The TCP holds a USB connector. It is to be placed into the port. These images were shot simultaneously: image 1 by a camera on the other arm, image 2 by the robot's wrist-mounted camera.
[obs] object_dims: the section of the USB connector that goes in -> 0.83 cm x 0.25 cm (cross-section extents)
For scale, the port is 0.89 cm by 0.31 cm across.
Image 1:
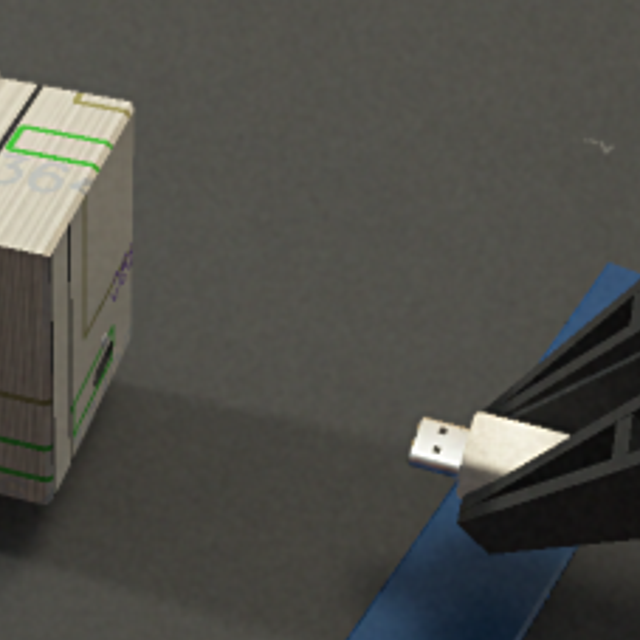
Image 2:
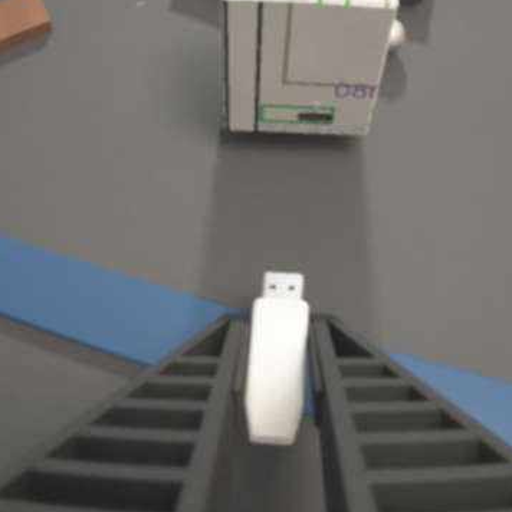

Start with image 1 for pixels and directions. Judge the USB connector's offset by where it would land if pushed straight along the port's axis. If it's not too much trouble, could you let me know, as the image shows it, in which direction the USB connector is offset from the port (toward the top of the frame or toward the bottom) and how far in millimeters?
Toward the bottom of the frame, 1 mm

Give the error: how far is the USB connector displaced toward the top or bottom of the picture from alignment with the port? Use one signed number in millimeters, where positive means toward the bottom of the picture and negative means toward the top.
+1 mm

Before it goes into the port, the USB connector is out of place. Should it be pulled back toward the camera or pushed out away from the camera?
Pushed out

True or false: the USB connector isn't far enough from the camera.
True
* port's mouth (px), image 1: [103, 363]
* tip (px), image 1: [414, 440]
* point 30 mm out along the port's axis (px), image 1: [304, 408]
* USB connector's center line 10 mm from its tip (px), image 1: [488, 460]
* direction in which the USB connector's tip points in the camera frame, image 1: [-0.93, -0.19, 0.30]
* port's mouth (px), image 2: [314, 117]
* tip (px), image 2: [283, 275]
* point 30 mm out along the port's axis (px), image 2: [317, 220]
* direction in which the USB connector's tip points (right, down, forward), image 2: [0.07, -0.86, 0.51]
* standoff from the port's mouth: 47 mm
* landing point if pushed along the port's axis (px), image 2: [284, 99]
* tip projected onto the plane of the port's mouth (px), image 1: [85, 366]
